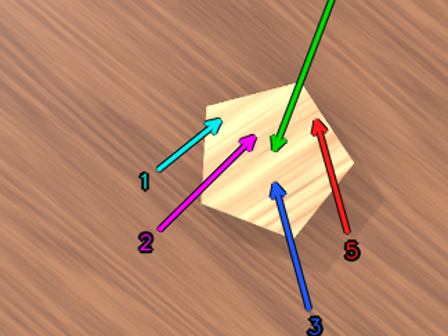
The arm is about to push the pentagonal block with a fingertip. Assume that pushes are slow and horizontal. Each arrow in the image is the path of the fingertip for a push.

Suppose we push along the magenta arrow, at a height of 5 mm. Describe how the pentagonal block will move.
It slides, and turns clockwise by about 20° (seen from above).
